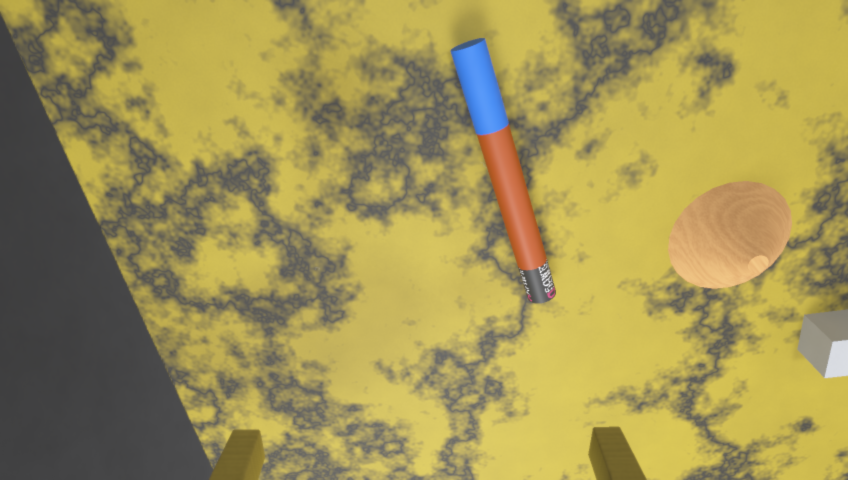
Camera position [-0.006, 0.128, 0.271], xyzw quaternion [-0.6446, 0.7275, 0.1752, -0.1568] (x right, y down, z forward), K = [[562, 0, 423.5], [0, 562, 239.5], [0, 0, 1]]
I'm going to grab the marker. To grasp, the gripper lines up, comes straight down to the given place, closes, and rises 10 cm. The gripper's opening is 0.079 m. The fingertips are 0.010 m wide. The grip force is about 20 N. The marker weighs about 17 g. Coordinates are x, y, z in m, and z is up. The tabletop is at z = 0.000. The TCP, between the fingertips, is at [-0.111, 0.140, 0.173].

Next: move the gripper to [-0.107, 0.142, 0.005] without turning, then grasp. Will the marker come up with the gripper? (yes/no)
no
